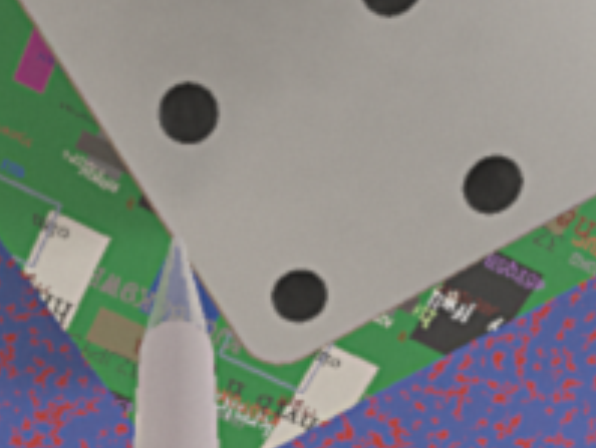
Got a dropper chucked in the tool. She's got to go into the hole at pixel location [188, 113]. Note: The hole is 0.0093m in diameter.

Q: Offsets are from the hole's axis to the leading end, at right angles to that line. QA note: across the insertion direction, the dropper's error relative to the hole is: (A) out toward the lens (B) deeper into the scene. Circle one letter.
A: B
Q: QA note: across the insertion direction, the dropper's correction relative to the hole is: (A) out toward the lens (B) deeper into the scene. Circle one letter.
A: A
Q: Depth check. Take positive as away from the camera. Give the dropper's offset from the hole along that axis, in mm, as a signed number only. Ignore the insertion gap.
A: +15.9
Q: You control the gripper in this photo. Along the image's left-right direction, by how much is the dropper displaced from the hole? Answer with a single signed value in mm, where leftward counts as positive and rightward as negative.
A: +1.0 mm
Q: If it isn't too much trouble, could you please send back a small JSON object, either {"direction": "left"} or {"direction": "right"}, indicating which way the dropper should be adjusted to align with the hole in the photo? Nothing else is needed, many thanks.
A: {"direction": "right"}
